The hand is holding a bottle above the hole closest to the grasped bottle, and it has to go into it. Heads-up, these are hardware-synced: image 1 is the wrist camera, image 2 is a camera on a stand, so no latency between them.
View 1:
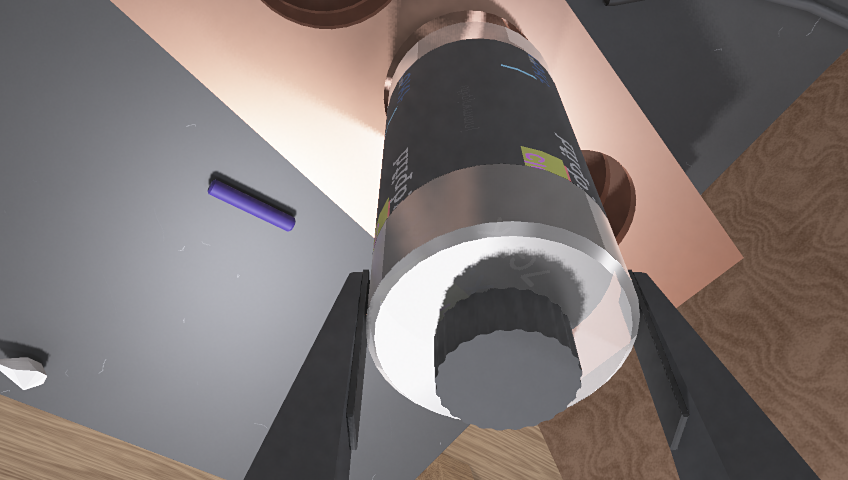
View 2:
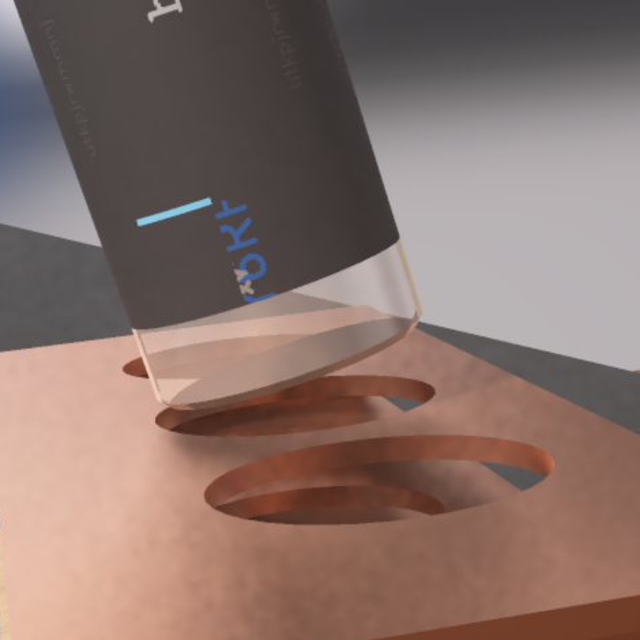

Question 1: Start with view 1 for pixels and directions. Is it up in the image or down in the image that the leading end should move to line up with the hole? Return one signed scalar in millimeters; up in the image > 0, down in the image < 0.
-0.1

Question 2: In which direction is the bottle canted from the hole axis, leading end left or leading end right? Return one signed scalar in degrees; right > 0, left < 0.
11

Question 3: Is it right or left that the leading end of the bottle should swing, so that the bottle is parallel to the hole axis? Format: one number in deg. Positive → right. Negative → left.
-11

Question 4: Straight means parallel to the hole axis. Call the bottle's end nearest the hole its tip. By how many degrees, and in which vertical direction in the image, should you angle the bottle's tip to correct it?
6° down

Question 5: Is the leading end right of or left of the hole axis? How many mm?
right, 0.3 mm
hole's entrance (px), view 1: (464,94)
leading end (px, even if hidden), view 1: (470,101)
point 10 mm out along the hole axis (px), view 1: (470,103)
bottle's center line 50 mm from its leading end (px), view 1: (480,173)
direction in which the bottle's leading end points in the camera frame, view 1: [0.00, -0.59, 0.81]
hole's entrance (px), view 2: (295,403)
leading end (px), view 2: (292,362)
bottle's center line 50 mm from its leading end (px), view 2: (213,127)
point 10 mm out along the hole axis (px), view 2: (290,356)
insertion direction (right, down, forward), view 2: [0.10, 0.96, 0.26]
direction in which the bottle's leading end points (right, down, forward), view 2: [0.31, 0.91, 0.26]
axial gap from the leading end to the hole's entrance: 8.8 mm
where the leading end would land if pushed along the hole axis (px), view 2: (296,403)
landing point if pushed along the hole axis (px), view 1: (465,94)
